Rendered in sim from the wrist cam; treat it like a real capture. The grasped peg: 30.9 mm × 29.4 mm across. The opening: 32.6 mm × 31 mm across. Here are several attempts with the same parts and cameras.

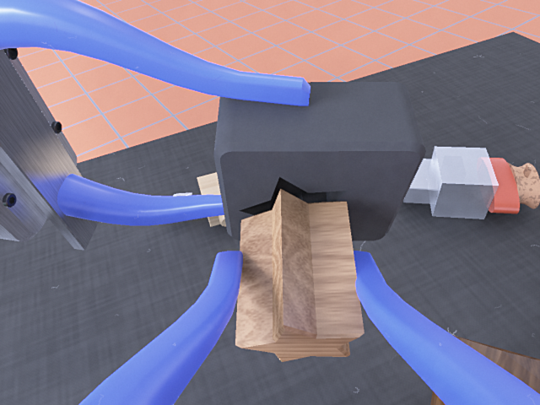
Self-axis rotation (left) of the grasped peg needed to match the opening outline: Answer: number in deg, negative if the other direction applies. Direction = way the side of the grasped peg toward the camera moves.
0
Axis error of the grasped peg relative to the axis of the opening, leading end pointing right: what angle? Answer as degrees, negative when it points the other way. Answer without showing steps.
0
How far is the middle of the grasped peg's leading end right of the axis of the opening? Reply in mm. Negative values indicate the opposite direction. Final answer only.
0.0
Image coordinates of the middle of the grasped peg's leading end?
x=296, y=218
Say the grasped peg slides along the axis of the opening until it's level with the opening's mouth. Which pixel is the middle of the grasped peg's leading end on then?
x=296, y=210

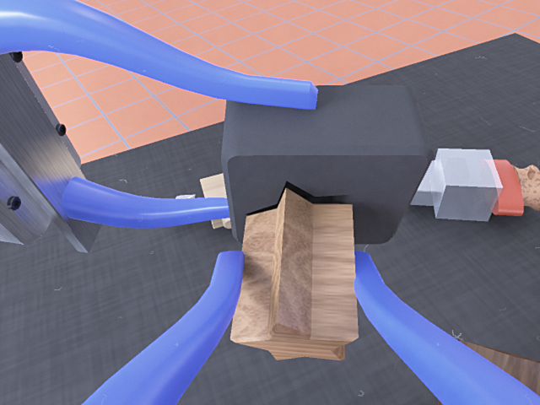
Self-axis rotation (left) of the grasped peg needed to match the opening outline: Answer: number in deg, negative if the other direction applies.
0
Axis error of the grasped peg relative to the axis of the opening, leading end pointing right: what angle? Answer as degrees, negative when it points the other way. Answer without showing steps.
+4
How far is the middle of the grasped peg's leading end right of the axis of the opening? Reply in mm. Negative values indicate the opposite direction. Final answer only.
-0.3
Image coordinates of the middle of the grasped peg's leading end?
x=301, y=218
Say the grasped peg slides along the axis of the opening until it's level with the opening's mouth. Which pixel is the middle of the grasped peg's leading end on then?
x=301, y=213

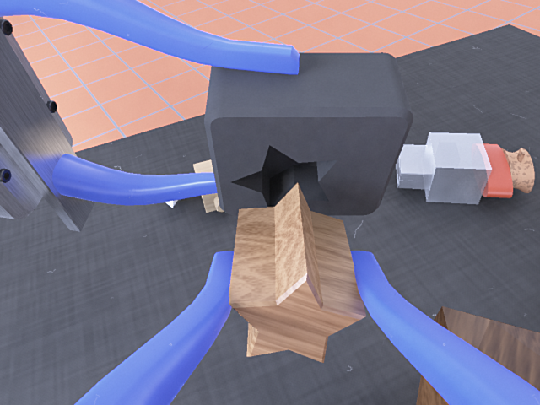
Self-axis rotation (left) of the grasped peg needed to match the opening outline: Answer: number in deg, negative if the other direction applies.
+25
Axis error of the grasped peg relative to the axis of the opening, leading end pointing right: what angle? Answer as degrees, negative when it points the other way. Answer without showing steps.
-1
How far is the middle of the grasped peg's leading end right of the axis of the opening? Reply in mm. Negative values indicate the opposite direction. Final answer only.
0.0
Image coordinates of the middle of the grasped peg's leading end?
x=288, y=226
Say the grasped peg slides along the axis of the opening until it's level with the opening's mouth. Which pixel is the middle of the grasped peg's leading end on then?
x=287, y=197

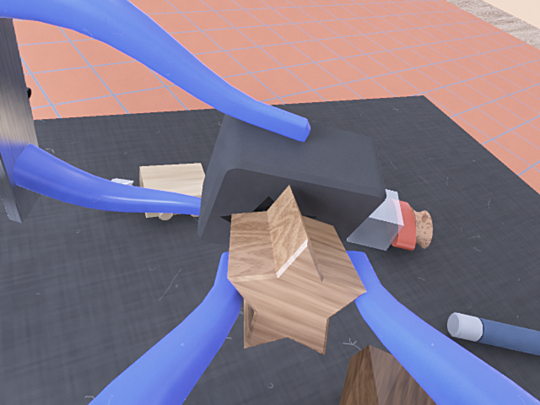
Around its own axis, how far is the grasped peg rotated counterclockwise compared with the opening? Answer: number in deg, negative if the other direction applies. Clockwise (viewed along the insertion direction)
-9
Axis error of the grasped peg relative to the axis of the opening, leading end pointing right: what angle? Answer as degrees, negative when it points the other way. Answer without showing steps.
-4
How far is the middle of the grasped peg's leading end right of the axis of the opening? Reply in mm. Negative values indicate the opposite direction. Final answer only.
+3.8
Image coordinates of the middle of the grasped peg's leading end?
x=280, y=234
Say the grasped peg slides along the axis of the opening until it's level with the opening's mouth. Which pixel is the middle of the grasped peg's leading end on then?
x=279, y=207
